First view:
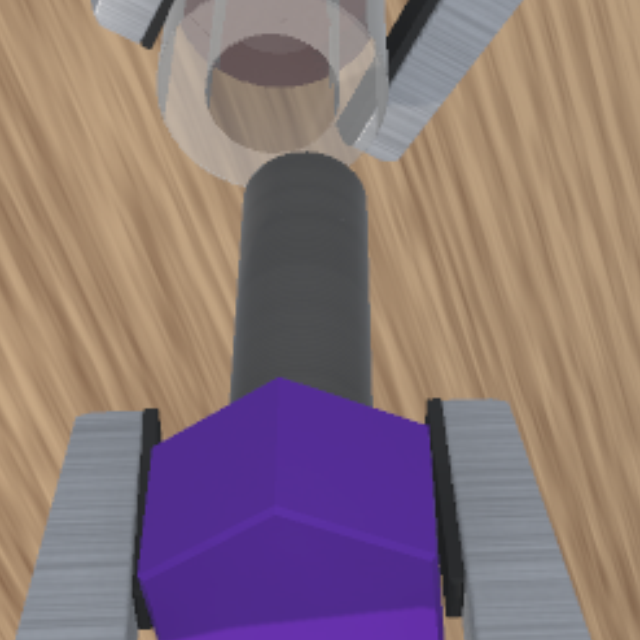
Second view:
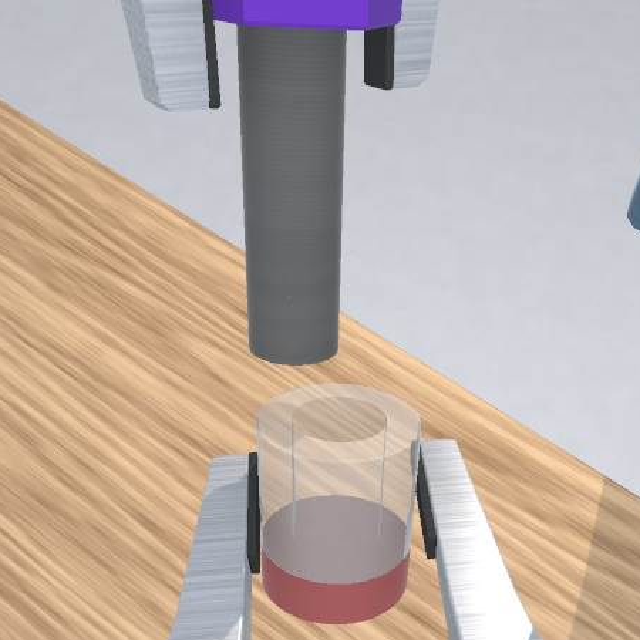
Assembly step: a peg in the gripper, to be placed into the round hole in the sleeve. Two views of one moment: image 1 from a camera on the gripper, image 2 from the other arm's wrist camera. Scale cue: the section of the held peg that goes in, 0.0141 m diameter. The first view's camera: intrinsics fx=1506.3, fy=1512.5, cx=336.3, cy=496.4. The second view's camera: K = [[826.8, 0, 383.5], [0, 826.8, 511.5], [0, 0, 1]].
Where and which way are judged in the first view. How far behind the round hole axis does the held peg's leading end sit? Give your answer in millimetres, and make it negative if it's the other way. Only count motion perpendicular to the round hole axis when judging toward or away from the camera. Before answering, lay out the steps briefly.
The first view: tip at (305, 204), round hole at (272, 95)
The second view: tip at (293, 346), round hole at (339, 418)
Let g be the gap along the axis, d the offset away from the first view's camera, and s the offset to the right in the first view
s ≈ 4.1 mm
In the first view it looks 11.7 mm out along the axis: 0.52 g + 0.85 d - 0.02 s = 11.7
In the second view it looks 11.1 mm out along the axis: 0.88 g + 0.4 d - 0.25 s = 11.1
Solving: g = 10.4 mm, d = 7.5 mm
So: +7.5
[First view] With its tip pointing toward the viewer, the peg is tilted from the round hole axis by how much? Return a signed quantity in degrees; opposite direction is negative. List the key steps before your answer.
Tip at (305, 204)
50 mm back along its center line: (298, 530)
If it were straight, that would be at (298, 530)
The difference has a component of 0.0 px away from the viewer
At about 7.44 px/mm, that's 0.0 / 7.44 = 0.0 mm
Its tail end leans asin(0.0 / 50) = 0° that way
So: 0
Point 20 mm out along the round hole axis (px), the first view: (267, 197)
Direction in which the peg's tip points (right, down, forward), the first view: [0.00, -0.72, 0.69]
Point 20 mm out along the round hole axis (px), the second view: (342, 298)
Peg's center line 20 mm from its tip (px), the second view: (293, 217)
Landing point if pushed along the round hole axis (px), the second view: (294, 405)
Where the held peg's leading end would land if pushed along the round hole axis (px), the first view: (306, 152)
